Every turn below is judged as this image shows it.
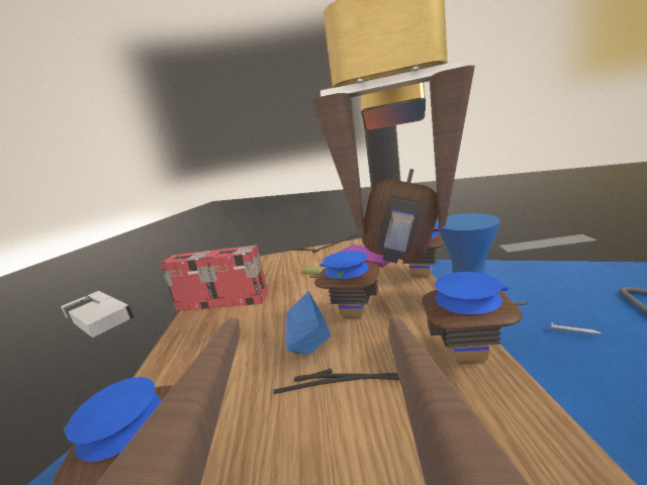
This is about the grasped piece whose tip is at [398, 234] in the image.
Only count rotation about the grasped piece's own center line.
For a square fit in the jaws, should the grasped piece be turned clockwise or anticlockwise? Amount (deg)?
18° anticlockwise
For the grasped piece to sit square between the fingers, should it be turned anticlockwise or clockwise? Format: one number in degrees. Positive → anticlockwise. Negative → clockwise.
18
